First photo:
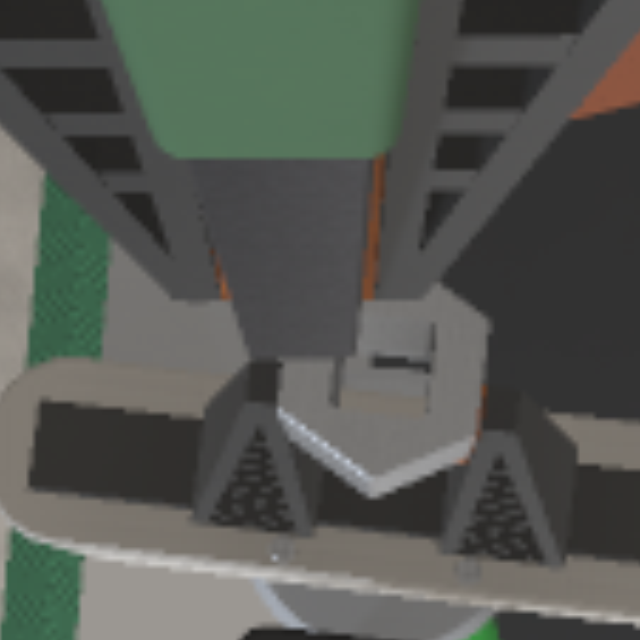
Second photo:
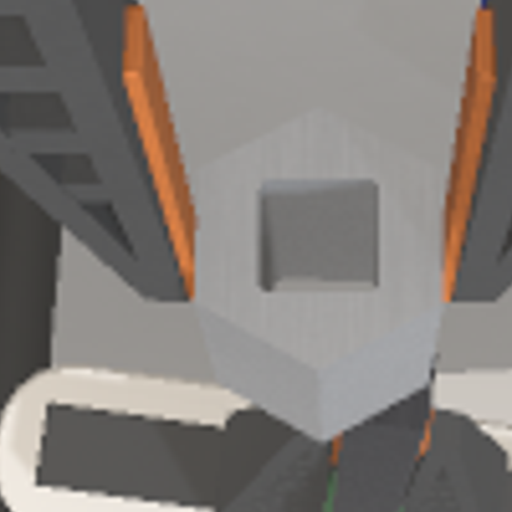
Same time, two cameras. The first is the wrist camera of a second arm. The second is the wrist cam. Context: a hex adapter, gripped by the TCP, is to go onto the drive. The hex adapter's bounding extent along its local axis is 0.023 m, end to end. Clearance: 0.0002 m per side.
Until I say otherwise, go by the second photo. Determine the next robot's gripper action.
Twist the hex adapter 8° clockwise, as seen from its tail end. Move the hex adapter 0.008 m right and 0.002 m away from the camera. Then push it straight on.
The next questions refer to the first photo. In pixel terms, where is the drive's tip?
(301, 304)
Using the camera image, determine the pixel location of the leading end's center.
(383, 365)
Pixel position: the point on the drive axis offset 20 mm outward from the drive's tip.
(305, 343)
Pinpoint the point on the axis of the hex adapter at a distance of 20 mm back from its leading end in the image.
(383, 394)
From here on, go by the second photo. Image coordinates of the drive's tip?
(390, 384)
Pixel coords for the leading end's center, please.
(323, 327)
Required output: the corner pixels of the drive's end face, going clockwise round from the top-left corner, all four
(354, 339), (437, 351), (427, 431), (342, 419)
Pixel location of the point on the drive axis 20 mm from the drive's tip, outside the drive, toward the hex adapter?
(404, 323)
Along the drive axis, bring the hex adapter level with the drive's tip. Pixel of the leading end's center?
(319, 392)
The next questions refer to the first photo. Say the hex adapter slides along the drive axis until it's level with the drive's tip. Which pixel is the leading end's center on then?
(391, 326)
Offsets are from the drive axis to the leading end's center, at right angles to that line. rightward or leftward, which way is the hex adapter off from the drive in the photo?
rightward
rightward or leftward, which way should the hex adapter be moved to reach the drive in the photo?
leftward
